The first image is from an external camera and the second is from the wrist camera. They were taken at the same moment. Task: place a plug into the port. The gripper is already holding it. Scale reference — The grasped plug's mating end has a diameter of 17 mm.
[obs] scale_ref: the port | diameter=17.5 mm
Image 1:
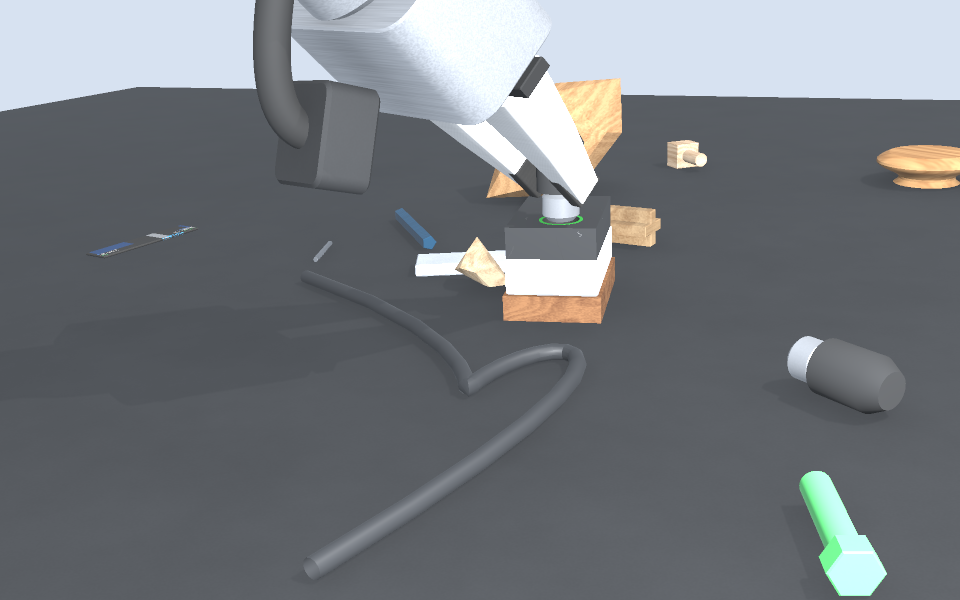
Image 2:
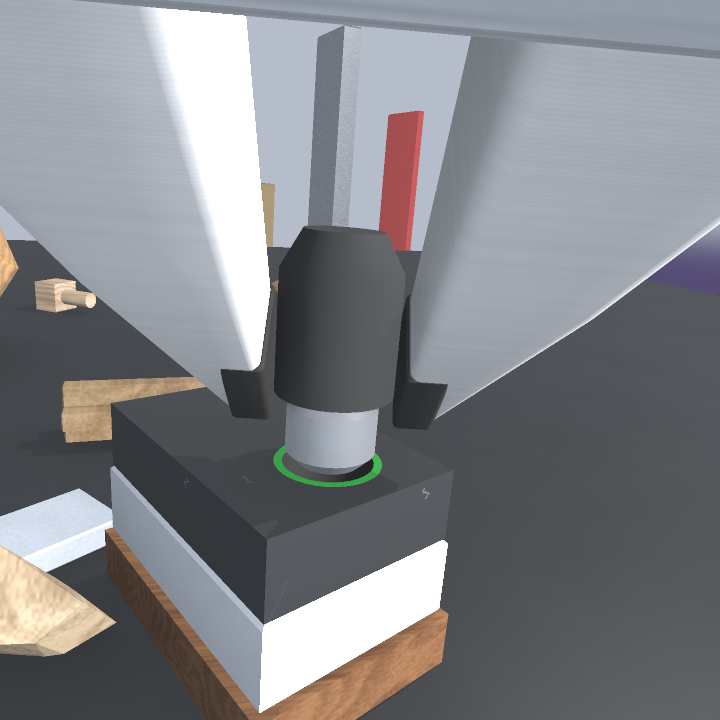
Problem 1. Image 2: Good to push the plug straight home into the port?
Yes. It's lined up and straight, so guide it straight in.
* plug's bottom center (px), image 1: [561, 219]
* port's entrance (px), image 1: [560, 219]
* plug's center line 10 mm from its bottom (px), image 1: [560, 198]
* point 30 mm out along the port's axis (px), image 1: [559, 155]
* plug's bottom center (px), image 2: [329, 460]
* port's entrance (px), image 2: [328, 460]
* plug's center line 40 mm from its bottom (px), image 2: [344, 248]
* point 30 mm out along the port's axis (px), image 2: [338, 306]
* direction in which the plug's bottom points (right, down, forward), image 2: [-0.08, 0.96, 0.28]
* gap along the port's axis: 0.2 mm
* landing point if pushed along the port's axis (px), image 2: [329, 460]
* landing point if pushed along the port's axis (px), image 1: [561, 219]
